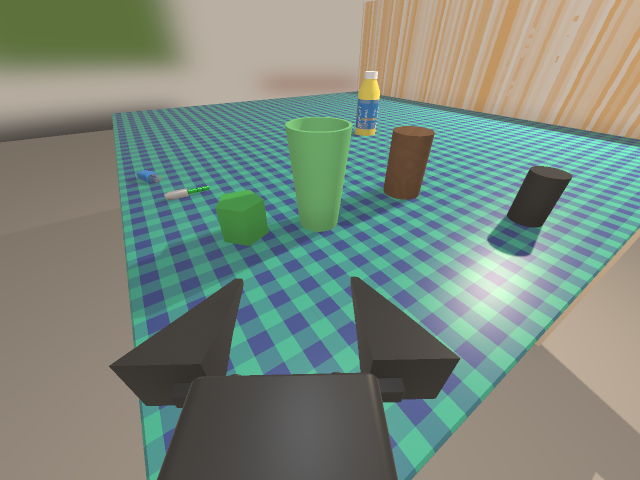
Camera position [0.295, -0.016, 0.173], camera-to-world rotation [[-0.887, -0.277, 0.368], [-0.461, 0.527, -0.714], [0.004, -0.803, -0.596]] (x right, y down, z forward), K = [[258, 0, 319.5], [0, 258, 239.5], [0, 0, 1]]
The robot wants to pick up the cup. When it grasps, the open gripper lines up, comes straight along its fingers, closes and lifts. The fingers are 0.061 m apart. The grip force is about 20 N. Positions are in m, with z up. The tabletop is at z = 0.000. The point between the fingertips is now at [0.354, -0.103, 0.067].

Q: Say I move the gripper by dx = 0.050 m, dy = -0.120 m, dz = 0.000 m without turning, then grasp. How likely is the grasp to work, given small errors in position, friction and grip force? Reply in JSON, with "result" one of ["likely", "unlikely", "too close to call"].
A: {"result": "unlikely"}

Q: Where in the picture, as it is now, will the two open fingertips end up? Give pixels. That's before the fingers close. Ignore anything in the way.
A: [286, 184] and [349, 184]

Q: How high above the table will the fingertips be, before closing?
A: 0.067 m

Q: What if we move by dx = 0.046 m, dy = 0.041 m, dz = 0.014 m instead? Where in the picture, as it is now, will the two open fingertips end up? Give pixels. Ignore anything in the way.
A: [107, 282] and [234, 280]
